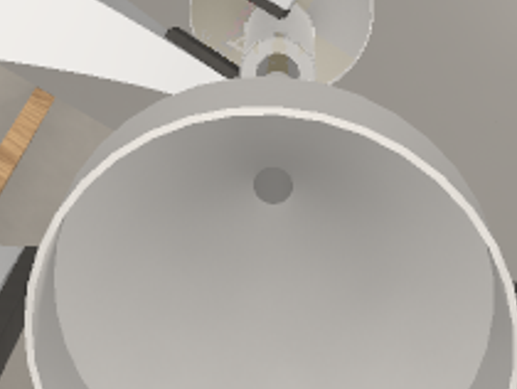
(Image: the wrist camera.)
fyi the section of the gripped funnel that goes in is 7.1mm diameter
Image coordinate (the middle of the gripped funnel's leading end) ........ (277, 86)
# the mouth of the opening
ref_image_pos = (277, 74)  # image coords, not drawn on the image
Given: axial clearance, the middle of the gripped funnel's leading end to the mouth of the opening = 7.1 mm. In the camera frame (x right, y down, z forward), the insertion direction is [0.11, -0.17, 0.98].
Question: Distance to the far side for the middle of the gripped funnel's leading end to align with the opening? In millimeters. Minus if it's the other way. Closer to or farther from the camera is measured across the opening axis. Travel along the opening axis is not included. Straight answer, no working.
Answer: 0.0
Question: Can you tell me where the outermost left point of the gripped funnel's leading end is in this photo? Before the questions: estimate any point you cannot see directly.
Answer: (261, 85)
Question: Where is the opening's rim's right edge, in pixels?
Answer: (299, 75)
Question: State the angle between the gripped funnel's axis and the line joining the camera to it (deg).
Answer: 18 degrees
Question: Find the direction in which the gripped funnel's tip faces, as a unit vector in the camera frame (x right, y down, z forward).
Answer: [0.11, -0.17, 0.98]
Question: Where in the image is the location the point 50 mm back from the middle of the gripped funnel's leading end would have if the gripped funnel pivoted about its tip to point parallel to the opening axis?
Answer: (272, 198)
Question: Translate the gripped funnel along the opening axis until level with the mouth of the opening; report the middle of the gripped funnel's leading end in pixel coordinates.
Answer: (277, 74)
